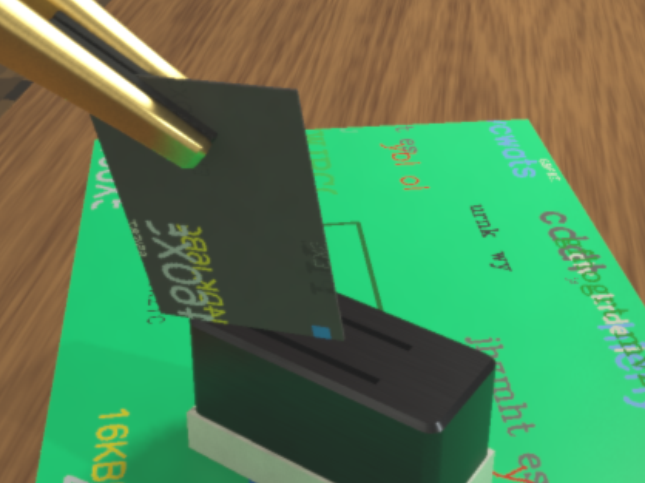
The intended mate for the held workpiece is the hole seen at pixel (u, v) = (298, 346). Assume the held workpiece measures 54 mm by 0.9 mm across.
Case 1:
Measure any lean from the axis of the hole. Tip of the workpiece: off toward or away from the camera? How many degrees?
Away, 12°
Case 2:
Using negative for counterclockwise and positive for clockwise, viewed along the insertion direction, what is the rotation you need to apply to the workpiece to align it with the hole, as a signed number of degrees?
+17°
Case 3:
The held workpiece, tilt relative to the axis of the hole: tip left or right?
right
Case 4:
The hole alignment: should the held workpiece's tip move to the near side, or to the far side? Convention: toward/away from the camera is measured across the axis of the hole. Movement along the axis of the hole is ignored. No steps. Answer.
far side
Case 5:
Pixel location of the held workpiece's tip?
(251, 326)
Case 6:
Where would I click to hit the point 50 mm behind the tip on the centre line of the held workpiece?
(215, 195)
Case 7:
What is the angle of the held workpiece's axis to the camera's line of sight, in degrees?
41°
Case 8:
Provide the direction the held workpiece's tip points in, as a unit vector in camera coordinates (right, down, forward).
[0.07, 0.77, 0.64]
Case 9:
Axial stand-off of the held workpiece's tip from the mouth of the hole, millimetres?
18.0 mm
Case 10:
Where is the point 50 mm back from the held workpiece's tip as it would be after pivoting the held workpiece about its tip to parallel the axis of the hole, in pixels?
(245, 167)
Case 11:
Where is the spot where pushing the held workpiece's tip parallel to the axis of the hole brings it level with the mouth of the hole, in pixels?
(252, 377)
